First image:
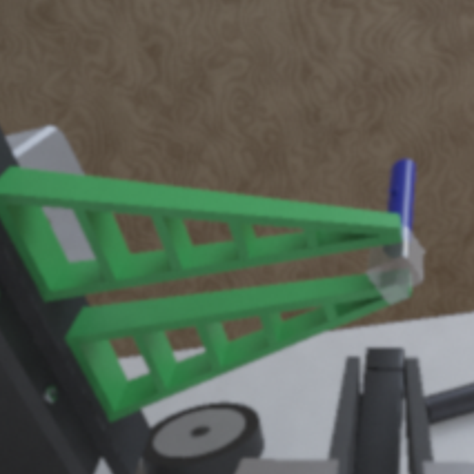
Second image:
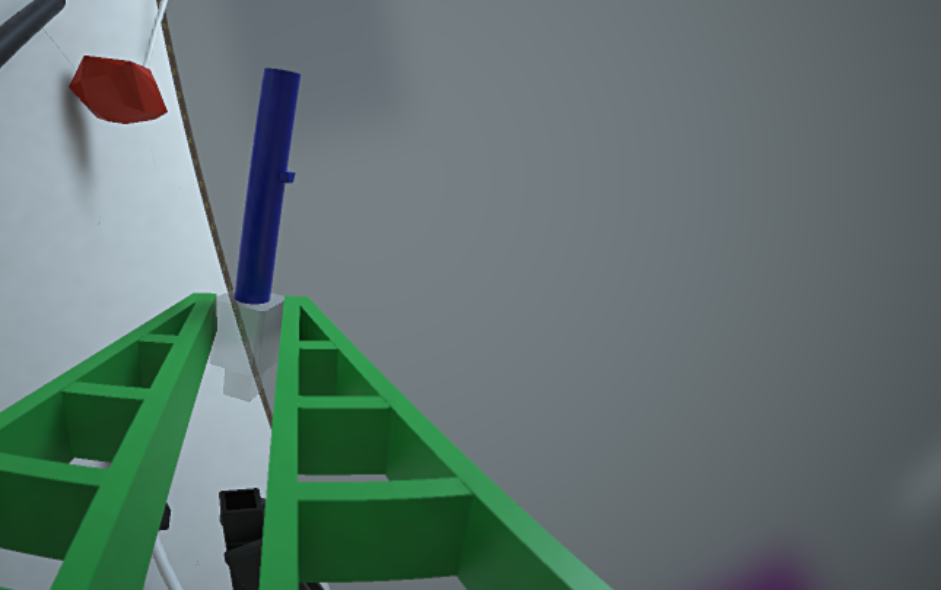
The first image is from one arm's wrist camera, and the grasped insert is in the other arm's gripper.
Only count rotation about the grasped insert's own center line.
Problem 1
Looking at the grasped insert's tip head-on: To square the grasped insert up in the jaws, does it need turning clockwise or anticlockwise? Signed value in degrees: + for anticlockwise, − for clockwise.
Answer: -21

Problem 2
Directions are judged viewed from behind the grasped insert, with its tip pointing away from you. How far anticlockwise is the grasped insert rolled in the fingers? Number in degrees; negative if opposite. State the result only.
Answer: -21

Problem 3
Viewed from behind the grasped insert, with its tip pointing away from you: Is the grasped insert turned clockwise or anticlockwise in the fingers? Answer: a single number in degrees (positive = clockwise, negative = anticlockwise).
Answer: 21

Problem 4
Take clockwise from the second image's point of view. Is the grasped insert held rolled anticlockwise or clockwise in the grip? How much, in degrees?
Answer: 21° clockwise
